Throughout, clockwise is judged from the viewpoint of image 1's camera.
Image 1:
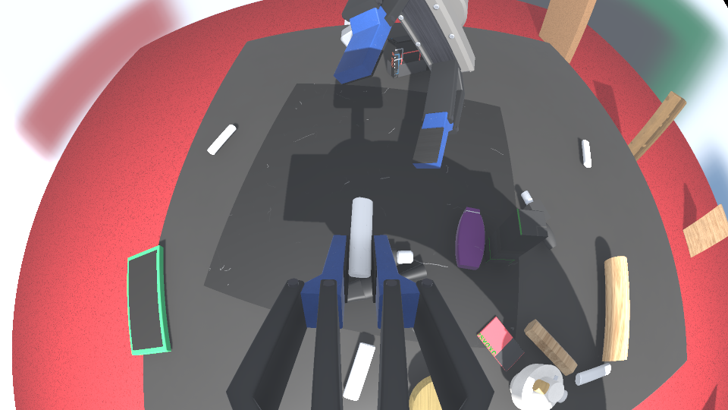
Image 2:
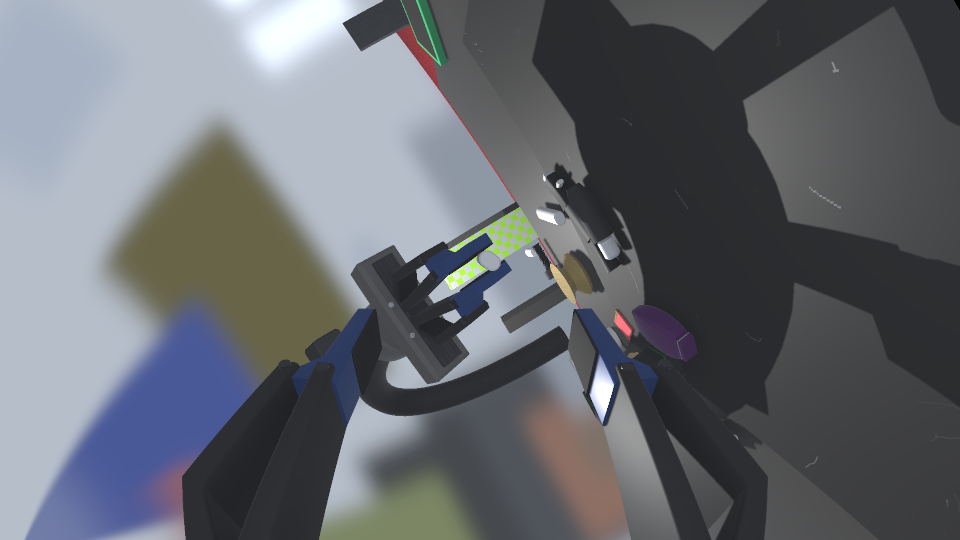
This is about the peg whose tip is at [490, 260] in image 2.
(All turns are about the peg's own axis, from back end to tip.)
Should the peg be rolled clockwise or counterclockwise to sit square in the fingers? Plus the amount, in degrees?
counterclockwise, 17°
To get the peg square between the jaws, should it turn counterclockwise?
yes
